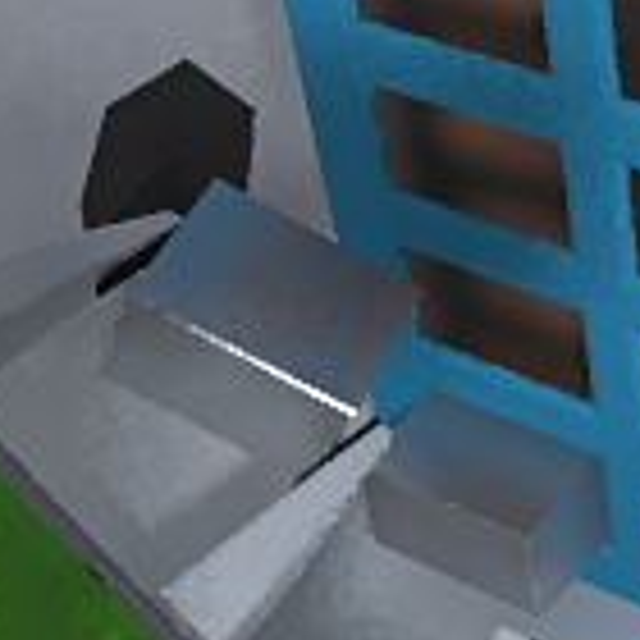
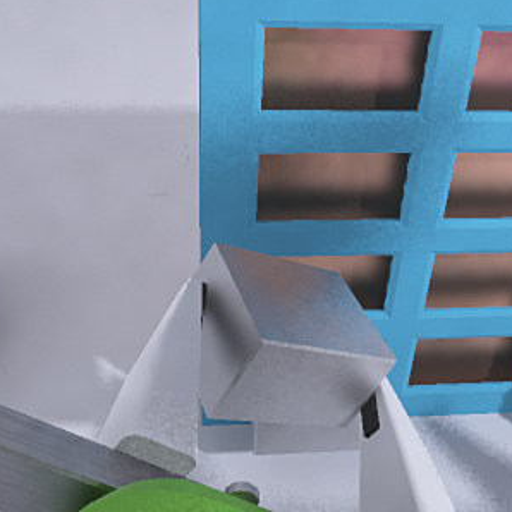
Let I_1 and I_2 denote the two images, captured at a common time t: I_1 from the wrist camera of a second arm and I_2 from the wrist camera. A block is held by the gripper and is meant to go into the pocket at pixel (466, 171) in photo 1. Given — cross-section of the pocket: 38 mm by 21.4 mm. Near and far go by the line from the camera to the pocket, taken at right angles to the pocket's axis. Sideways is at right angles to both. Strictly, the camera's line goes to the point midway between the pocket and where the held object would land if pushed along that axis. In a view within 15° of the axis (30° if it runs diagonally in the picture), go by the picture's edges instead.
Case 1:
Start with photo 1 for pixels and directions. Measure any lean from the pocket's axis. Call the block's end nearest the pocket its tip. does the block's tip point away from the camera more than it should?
yes

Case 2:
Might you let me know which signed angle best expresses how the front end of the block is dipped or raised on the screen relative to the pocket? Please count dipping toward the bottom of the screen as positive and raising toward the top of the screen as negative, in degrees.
-13°

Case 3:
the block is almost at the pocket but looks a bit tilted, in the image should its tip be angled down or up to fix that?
its tip should be angled down.

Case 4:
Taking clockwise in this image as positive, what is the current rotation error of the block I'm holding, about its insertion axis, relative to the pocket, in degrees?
+31°

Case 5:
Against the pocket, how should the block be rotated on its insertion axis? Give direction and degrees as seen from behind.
Anticlockwise 31°

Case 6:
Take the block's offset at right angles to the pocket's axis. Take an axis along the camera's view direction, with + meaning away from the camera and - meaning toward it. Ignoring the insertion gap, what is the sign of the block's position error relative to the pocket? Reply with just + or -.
+

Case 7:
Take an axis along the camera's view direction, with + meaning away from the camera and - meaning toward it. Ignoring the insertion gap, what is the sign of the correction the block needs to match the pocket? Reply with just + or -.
-

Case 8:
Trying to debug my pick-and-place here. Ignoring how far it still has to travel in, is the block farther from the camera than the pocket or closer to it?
Farther
